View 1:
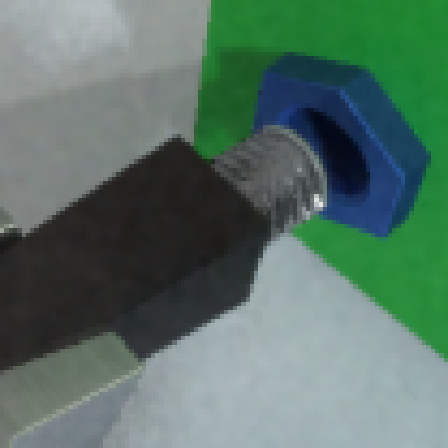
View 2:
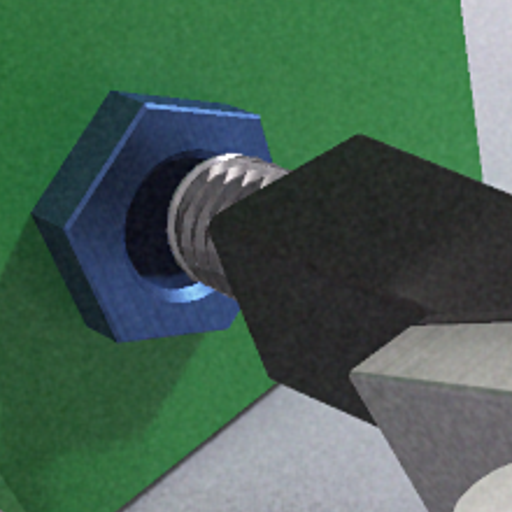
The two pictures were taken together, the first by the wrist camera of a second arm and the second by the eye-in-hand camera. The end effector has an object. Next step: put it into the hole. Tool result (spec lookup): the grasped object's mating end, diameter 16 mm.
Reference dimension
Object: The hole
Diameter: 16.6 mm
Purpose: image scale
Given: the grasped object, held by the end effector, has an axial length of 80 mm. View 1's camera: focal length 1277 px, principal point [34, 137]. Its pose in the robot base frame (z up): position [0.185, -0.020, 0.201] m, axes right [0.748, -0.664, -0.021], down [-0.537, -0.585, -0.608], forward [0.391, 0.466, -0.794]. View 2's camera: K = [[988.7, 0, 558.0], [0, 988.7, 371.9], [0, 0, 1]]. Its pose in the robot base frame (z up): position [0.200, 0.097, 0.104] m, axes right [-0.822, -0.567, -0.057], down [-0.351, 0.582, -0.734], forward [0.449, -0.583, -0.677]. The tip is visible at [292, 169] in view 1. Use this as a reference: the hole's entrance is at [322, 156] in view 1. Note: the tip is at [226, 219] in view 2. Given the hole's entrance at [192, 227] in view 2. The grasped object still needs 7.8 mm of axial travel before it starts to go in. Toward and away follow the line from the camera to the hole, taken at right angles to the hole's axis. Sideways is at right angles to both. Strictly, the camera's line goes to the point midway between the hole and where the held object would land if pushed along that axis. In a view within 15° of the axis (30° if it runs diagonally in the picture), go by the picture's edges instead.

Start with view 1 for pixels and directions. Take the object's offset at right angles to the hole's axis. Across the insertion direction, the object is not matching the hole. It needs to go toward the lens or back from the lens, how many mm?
Back from the lens, 3.5 mm.

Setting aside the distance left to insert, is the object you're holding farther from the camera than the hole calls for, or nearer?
Nearer

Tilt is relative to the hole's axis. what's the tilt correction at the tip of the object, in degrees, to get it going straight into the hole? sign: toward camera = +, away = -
+3.1°

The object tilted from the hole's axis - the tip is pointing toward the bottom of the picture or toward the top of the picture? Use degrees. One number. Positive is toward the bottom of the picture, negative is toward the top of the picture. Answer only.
6.4

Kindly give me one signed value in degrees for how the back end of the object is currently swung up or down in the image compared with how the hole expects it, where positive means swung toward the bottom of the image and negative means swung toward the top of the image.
-6.4°
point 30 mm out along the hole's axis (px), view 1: [189, 265]
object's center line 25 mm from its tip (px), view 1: [169, 244]
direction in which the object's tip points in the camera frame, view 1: [0.80, -0.43, 0.42]
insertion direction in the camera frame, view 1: [0.75, -0.54, 0.39]
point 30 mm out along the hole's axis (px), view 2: [374, 306]
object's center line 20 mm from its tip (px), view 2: [337, 266]
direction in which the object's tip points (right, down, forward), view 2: [-0.76, -0.33, 0.56]
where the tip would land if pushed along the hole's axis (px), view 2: [182, 201]
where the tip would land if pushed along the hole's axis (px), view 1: [326, 142]

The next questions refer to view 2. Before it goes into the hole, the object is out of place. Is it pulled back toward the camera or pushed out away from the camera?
Pulled back
